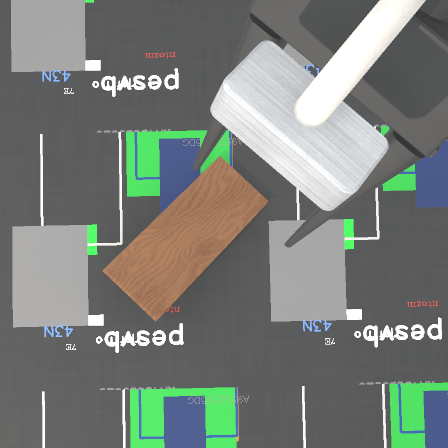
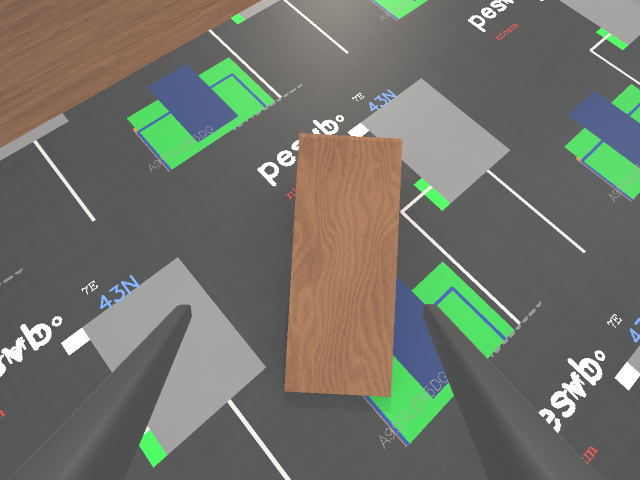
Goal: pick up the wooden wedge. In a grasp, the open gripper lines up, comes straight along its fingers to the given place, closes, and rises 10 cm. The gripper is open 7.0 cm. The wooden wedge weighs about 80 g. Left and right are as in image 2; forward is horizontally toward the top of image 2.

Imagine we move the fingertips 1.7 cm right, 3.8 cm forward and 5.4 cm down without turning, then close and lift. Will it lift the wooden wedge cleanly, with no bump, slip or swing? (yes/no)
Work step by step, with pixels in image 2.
Open fingertips: [269, 254] and [419, 254]
Their height above the table: 2.7 cm
Way in: clear.
Between the pads: nothing. They close 0.1 cm short of it.
Answer: no

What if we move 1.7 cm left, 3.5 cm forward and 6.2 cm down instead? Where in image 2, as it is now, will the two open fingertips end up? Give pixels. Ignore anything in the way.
[200, 265] and [346, 265]
